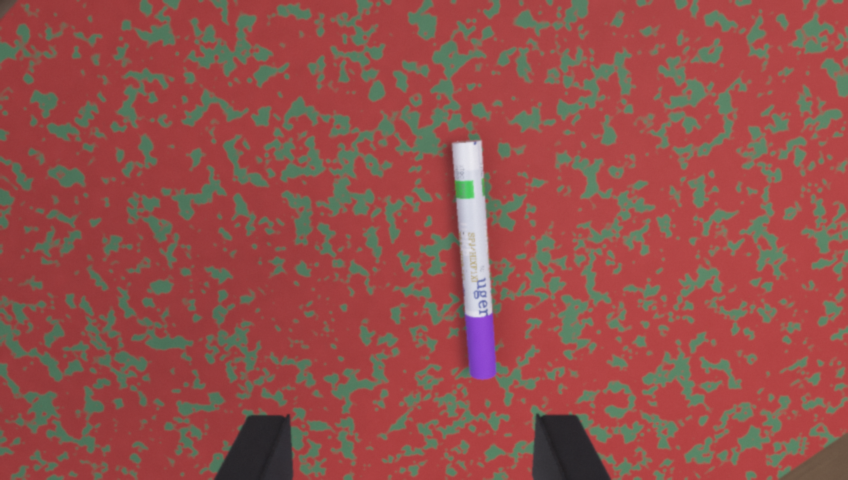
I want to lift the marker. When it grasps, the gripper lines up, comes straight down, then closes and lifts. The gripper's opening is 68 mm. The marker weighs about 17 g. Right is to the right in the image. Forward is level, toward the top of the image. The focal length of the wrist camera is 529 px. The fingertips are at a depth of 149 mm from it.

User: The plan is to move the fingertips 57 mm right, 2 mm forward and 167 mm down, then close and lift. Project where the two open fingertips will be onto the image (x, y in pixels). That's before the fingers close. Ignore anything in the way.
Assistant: [452, 265] and [567, 265]

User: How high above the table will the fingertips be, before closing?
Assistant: 5 mm

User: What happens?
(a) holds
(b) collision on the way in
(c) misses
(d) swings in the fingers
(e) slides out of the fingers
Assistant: a

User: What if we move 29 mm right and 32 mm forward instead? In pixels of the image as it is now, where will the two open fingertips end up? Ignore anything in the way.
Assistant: [393, 338] and [646, 338]

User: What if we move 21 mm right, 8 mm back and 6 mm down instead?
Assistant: [369, 453] and [597, 453]

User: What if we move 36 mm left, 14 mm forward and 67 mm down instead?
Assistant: [235, 311] and [407, 311]
